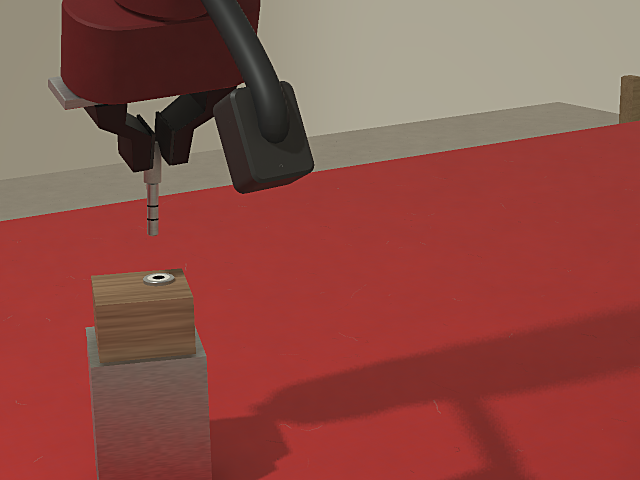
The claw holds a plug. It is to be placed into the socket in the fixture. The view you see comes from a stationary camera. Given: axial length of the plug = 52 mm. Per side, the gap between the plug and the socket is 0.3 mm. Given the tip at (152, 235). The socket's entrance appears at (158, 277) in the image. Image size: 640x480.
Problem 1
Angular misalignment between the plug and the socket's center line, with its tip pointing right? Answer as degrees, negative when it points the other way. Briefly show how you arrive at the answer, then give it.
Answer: Tip at (152, 235)
30 mm back along its center line: (152, 181)
If it were straight, that would be at (149, 182)
The difference has a component of 2.6 px right
At about 1.86 px/mm, that's 2.6 / 1.86 = 1.4 mm
Its back end leans asin(1.4 / 30) = 3° that way, so its tip points left
So: -3
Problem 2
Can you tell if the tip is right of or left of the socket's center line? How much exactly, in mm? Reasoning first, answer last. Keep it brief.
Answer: Tip at (152, 235), socket at (158, 277)
Gap along the axis ≈ 23.4 mm
Pushed straight in, it lands at (155, 275)
Its miss has a component of 3.3 px left
Scale that way ≈ 1.82 px/mm
Offset = 3.3 / 1.82 = 1.8 mm
So: left, 1.8 mm
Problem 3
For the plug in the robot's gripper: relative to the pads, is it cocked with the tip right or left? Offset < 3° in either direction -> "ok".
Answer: left
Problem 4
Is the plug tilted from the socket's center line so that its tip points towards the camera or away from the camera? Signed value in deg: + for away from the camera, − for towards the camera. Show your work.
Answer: If it were straight, the plug would be seen about 74° from end-on
It's seen about 75° from end-on
Its back end leans 75 - 74 = 1° away from the camera, so its tip points towards the camera
So: -1
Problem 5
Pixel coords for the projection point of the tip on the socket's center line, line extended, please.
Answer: (156, 236)
